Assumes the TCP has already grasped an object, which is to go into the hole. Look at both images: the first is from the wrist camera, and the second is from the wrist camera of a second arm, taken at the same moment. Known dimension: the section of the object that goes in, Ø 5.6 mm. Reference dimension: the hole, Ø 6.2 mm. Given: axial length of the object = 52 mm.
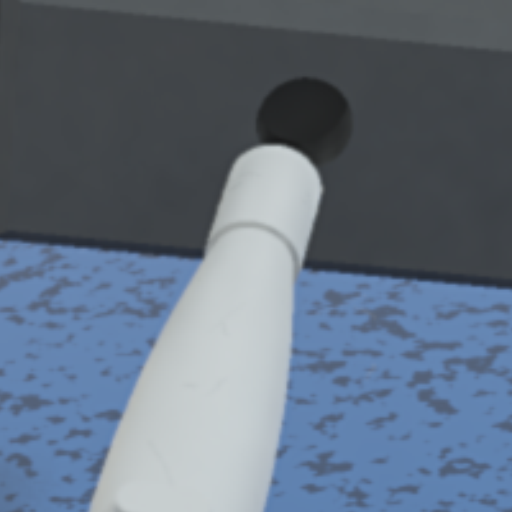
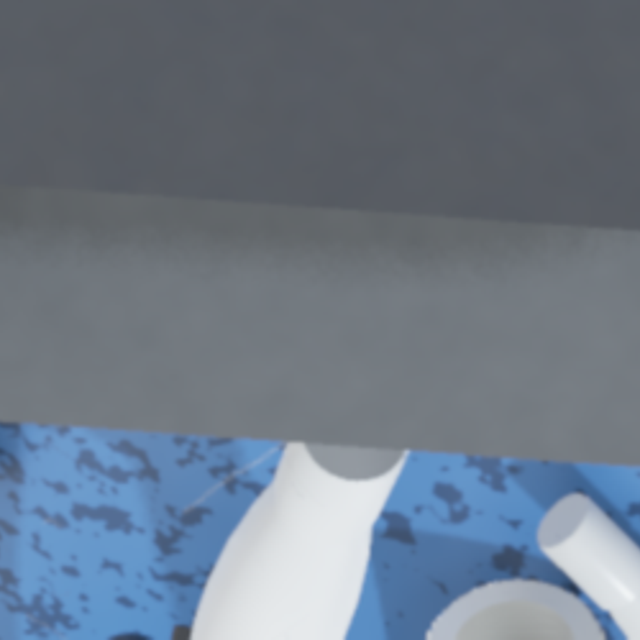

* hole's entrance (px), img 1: x=304, y=124
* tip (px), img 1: x=275, y=183
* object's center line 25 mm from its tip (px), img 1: x=195, y=449
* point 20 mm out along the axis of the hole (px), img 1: x=318, y=252
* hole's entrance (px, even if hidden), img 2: x=401, y=334
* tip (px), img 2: x=355, y=429
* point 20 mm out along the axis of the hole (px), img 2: x=385, y=584
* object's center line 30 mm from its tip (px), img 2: x=266, y=629
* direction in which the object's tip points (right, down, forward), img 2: [0.22, -0.58, -0.78]
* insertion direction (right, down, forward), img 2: [0.06, -0.77, -0.64]
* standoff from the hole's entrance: 8.3 mm
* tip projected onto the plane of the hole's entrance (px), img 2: x=360, y=317
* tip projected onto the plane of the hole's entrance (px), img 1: x=272, y=134
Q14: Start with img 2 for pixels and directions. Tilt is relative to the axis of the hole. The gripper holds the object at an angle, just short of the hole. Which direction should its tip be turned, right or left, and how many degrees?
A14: Left, 9 degrees
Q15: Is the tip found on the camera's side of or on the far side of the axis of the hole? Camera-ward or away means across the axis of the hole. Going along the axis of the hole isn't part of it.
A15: far side
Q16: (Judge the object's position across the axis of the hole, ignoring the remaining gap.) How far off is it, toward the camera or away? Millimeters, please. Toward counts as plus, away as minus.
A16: -0.9 mm
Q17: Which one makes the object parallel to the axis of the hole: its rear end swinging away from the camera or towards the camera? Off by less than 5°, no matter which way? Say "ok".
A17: towards
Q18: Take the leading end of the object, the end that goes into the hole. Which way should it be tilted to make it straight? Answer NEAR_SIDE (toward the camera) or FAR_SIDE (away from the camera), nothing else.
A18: FAR_SIDE
